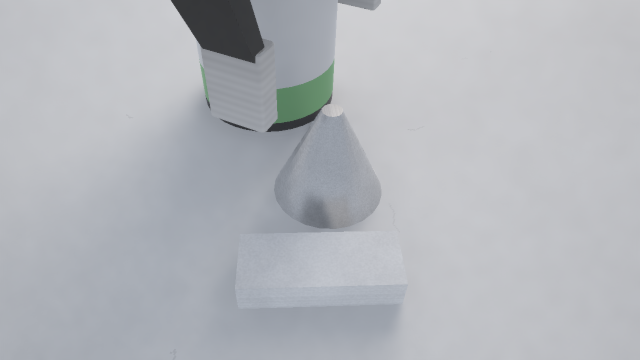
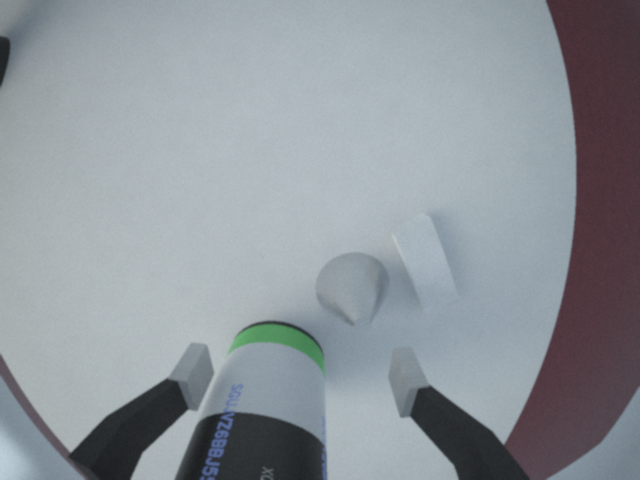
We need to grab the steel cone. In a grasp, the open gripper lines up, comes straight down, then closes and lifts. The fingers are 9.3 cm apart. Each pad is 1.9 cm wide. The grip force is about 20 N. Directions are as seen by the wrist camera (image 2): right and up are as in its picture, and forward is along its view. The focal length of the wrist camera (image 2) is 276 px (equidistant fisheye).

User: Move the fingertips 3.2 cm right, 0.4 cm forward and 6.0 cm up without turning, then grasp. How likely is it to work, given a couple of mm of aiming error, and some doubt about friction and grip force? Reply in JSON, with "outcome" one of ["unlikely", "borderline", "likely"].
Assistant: {"outcome": "unlikely"}

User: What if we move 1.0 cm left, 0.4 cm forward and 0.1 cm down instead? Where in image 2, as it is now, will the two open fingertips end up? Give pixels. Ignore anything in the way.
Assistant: (198, 356) and (369, 363)

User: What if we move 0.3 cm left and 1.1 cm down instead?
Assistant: (208, 377) and (382, 382)

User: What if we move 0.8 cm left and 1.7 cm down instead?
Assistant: (201, 384) and (372, 391)
